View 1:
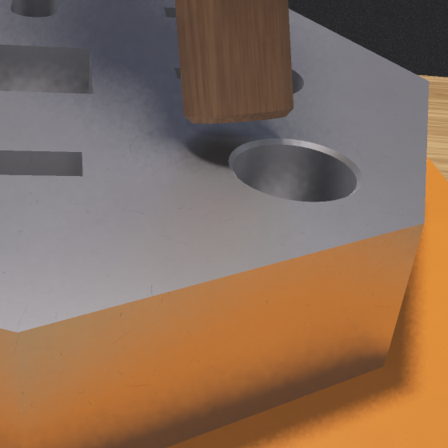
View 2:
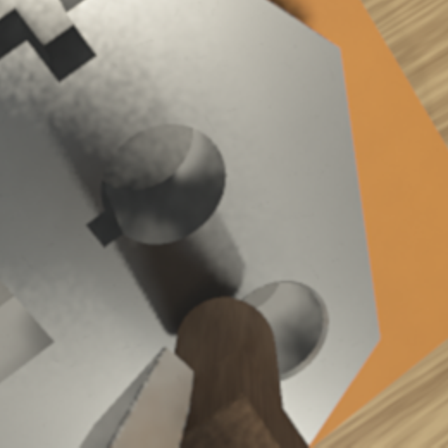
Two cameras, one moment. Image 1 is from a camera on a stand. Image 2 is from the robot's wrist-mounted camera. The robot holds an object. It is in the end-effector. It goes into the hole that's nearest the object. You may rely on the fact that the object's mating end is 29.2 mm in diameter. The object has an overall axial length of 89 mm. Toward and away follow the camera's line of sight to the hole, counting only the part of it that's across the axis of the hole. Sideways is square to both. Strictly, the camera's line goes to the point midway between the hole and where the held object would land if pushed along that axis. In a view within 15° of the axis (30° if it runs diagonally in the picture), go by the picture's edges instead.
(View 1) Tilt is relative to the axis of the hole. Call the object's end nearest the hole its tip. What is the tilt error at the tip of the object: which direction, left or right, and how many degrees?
Right, 12.1°

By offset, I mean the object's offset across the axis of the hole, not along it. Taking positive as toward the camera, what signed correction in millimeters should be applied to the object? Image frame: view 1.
+9.2 mm

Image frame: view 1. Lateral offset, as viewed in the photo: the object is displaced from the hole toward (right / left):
Left

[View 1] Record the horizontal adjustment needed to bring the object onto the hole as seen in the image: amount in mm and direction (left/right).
16.6 mm right

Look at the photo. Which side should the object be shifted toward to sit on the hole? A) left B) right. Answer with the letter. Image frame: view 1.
B

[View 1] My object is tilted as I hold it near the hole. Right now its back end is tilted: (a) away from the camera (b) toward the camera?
a

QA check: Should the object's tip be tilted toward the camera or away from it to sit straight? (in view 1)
The tip should be tilted 19.9° away from the camera.

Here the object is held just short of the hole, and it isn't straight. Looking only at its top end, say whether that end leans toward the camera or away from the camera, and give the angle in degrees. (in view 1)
Away from the camera, 19.9°
